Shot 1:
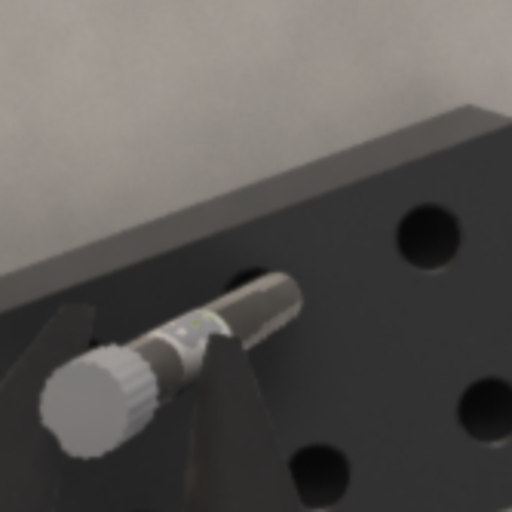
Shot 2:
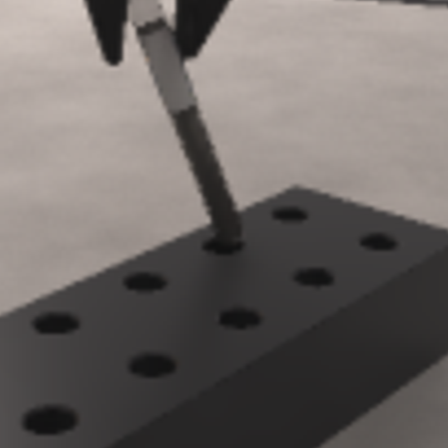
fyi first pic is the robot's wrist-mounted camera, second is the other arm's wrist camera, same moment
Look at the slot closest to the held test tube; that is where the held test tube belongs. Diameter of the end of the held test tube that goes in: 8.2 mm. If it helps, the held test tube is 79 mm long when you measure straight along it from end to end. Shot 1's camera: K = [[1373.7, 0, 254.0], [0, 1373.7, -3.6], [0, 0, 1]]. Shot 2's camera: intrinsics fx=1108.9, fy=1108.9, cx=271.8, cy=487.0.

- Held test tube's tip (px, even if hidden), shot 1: [278, 297]
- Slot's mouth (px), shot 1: [255, 303]
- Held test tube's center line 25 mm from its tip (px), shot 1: [233, 323]
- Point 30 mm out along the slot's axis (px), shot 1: [272, 350]
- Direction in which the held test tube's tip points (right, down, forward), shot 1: [0.28, 0.06, 0.96]
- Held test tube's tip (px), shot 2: [232, 236]
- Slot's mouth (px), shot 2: [223, 245]
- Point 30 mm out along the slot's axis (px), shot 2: [223, 133]
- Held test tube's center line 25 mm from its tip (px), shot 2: [200, 154]
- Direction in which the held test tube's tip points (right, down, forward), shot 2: [0.30, 0.69, 0.66]
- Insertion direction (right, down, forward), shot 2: [-0.03, 0.82, 0.57]
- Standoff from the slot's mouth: 0.0015 m
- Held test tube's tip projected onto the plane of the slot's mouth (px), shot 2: [232, 241]
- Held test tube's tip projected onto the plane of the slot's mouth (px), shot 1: [277, 295]
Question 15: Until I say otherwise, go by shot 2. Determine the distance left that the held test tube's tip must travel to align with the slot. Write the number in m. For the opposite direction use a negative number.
+0.0024
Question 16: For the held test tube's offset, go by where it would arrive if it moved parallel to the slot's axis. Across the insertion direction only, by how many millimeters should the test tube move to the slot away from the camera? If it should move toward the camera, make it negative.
-2.9 mm
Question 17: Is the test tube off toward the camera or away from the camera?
away from the camera
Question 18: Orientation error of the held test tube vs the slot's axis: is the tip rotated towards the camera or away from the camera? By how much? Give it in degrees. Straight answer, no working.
8° away
